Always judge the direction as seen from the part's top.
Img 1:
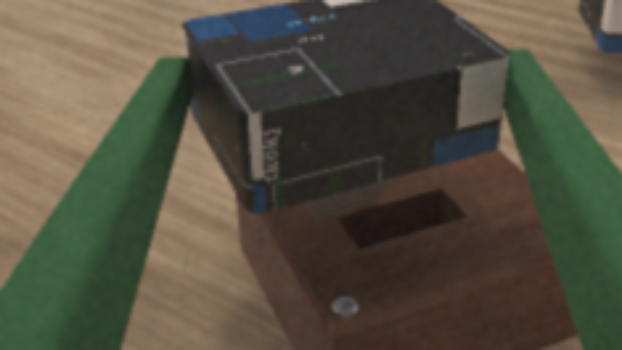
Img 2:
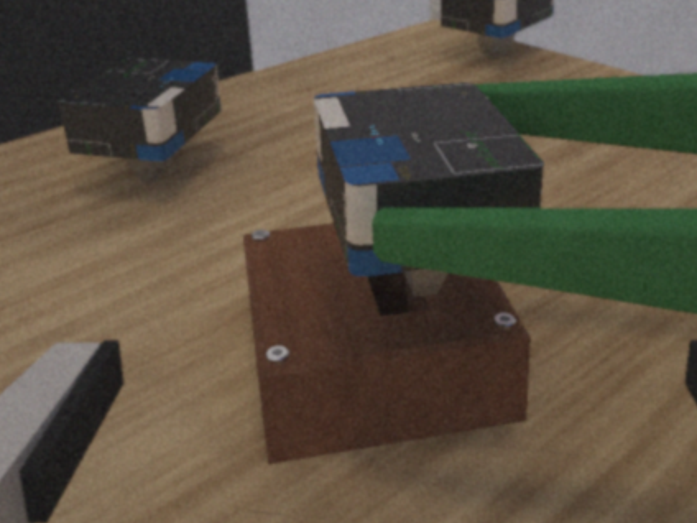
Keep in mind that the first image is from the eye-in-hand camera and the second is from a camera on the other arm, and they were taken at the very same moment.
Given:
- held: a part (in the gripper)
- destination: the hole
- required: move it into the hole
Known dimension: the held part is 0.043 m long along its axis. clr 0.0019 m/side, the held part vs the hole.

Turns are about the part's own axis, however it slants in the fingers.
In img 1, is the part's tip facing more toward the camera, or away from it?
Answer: Away
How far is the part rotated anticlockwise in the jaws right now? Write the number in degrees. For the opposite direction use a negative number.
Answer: 24
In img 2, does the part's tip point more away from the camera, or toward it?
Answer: Away
